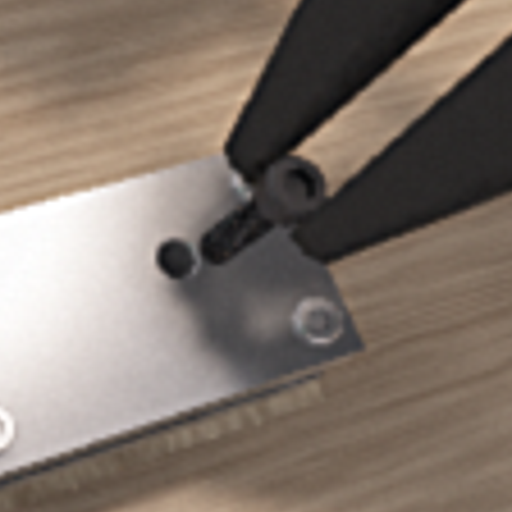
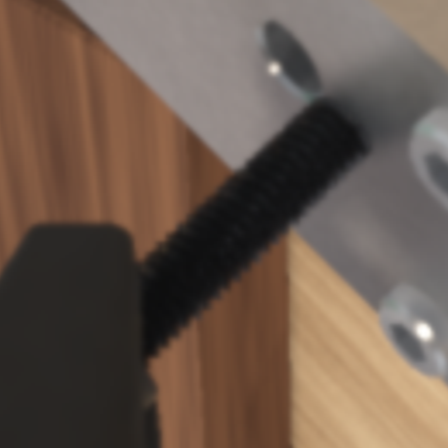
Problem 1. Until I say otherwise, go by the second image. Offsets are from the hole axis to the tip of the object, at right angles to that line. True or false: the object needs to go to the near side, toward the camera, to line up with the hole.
False
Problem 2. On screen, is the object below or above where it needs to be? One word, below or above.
below
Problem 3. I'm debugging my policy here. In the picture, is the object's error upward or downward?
Downward
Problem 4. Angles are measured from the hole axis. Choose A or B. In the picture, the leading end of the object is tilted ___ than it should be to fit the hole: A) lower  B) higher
B
